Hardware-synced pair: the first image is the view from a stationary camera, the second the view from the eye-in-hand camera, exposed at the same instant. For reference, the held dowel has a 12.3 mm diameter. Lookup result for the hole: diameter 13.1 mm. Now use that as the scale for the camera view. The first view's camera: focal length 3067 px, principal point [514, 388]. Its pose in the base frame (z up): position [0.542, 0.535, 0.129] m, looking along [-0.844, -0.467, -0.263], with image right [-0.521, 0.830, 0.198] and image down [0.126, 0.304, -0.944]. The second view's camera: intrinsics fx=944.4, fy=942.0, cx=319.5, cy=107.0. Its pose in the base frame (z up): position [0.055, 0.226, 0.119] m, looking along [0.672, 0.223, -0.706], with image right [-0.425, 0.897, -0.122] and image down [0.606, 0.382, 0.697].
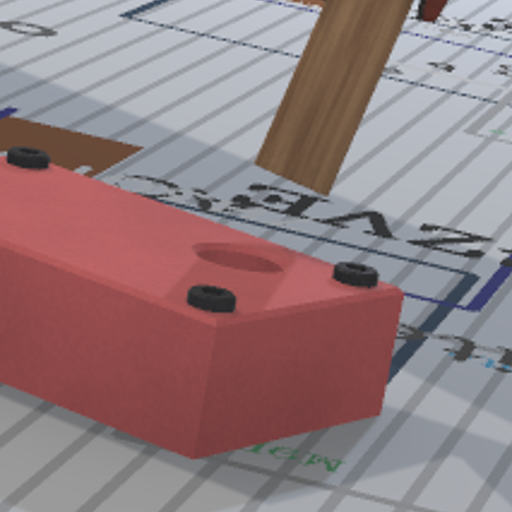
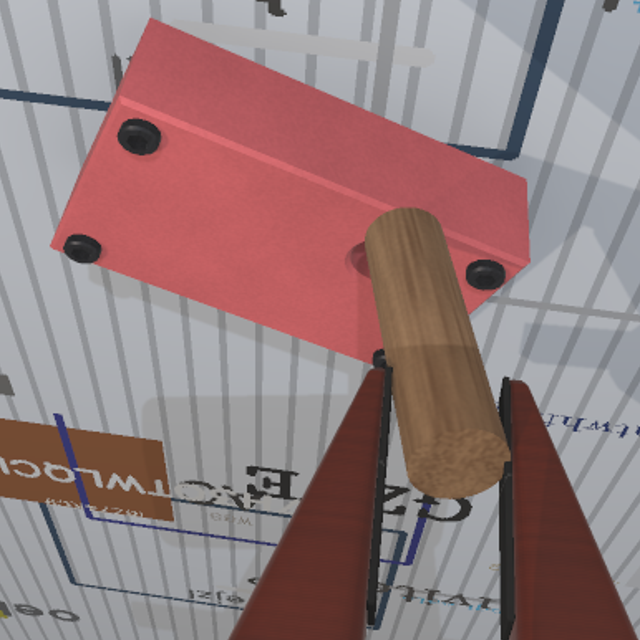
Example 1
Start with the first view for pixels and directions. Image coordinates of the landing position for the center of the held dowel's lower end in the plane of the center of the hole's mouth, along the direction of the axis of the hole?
[280, 235]
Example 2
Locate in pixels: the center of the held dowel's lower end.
[290, 180]
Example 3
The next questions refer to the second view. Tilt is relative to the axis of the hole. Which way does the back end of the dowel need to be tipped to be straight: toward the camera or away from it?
The back end needs to be tipped away from the camera.
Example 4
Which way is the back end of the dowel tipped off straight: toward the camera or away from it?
The back end is tipped toward the camera.
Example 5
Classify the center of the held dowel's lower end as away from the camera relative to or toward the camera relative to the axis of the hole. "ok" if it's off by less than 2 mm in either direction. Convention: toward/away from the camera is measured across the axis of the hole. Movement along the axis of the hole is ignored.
toward
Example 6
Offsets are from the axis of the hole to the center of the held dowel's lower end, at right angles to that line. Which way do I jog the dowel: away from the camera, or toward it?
away
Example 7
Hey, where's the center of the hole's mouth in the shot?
[386, 265]
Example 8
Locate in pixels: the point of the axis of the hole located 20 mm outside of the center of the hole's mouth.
[378, 366]
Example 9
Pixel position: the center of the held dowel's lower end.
[403, 239]
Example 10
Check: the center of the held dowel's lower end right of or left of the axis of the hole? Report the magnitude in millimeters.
right, 2.4 mm
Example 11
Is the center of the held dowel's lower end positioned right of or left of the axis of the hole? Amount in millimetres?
right, 2.4 mm
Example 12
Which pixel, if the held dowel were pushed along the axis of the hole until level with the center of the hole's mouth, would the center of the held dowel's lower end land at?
[407, 196]
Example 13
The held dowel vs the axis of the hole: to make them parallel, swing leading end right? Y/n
yes
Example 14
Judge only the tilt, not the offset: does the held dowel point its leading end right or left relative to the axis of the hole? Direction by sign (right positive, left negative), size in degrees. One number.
-11
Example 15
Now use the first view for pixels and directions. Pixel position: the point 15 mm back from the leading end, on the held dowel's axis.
[330, 90]
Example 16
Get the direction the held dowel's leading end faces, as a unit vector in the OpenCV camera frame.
[-0.40, 0.91, 0.03]
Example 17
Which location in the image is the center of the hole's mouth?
[240, 257]
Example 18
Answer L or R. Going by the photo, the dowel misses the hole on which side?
R
